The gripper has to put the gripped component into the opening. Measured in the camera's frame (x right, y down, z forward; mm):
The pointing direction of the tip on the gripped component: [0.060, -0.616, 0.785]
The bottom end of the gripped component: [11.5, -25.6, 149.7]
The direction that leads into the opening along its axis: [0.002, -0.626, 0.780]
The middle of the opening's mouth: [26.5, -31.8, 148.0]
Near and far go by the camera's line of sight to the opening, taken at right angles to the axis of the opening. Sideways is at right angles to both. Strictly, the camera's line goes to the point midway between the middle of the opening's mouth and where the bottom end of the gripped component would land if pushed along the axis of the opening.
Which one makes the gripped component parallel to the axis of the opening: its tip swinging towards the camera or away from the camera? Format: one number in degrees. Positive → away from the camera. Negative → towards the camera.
-1

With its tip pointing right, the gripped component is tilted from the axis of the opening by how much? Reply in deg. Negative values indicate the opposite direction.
3

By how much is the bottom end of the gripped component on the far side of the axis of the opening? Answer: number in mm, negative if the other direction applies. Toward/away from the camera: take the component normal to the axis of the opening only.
1.9

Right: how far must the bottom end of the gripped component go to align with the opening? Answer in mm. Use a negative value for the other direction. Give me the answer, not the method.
16.0
